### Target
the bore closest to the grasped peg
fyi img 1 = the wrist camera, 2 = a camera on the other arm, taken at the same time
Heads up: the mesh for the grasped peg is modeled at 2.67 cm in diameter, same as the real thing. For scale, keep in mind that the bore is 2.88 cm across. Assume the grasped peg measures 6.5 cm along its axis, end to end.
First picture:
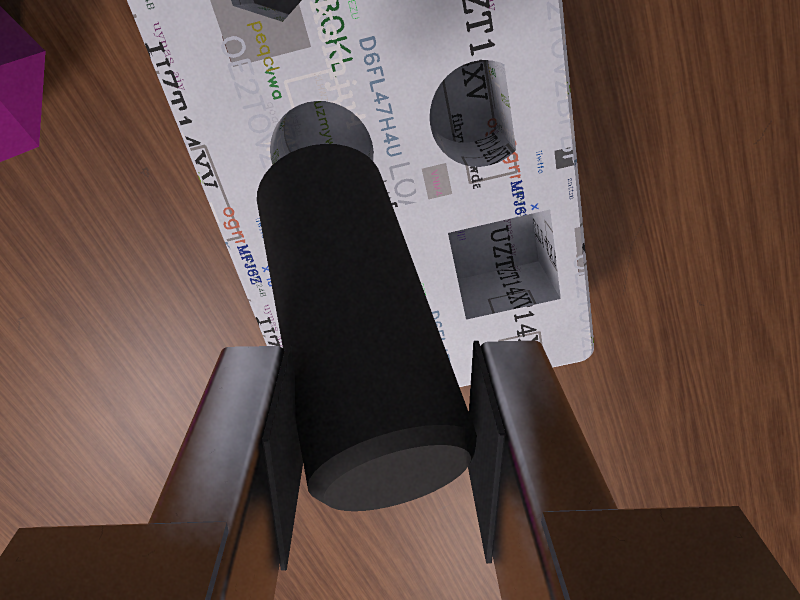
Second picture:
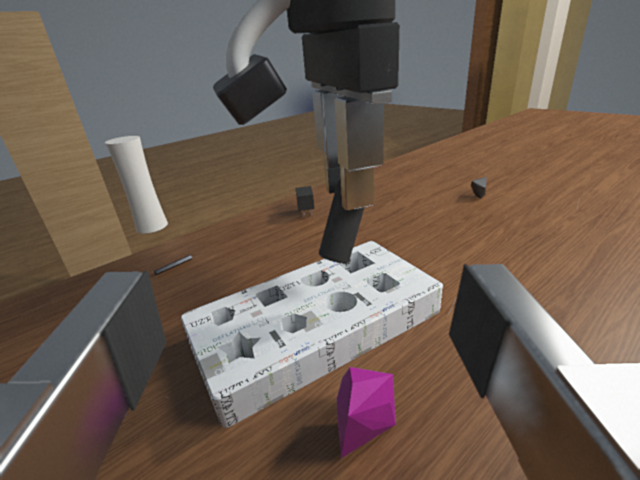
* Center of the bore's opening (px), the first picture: (322, 154)
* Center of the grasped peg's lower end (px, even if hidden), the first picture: (319, 189)
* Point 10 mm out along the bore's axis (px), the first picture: (319, 164)
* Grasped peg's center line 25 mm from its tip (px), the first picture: (343, 278)
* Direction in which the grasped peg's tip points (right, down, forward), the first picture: [-0.26, -0.77, 0.58]
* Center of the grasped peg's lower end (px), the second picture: (333, 259)
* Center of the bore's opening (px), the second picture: (340, 301)
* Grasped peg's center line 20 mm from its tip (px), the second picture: (339, 236)
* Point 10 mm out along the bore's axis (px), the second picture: (340, 292)
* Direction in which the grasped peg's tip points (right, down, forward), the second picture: [-0.26, 0.96, 0.13]
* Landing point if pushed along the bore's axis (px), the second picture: (336, 300)
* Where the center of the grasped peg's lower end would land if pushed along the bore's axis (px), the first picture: (332, 142)
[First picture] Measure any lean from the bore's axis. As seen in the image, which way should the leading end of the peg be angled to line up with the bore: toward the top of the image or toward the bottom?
bottom
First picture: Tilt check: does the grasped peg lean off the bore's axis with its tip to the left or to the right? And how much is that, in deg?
Left, 13°
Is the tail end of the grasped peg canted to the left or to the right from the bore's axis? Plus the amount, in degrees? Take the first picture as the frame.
Right, 13°
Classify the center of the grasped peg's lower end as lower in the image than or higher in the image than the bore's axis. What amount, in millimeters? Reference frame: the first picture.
Higher, 3.3 mm
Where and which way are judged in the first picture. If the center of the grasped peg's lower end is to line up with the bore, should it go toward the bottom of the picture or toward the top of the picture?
Down
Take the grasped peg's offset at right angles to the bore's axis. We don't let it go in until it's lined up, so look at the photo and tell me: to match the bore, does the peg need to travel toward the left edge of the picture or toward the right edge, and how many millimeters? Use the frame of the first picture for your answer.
Toward the left edge, 3.1 mm
